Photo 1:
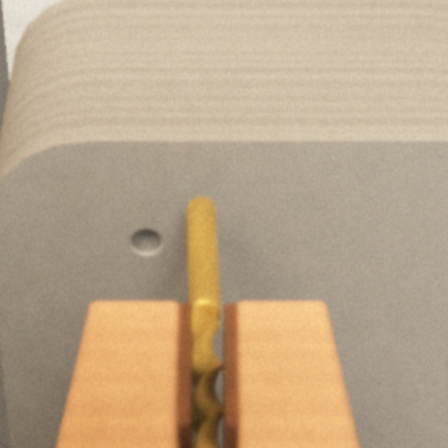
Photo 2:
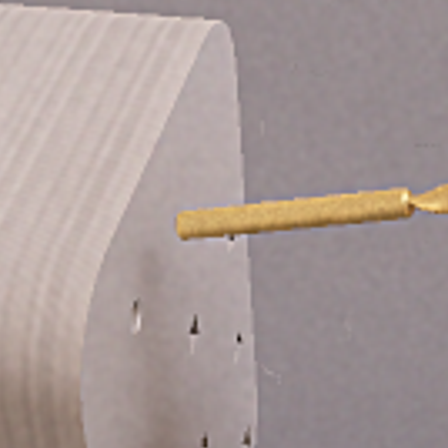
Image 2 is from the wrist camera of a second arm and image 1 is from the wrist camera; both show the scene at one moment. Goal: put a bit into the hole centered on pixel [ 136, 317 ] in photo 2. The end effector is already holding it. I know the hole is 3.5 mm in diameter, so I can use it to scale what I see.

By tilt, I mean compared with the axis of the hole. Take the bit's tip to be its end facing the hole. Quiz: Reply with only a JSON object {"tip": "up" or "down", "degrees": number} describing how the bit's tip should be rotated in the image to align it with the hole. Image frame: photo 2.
{"tip": "up", "degrees": 11}
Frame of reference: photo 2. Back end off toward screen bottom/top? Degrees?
Toward screen top, 11°
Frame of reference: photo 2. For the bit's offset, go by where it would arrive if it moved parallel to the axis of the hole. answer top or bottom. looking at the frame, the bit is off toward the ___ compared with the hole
top
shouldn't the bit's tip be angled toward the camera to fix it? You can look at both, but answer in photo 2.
yes
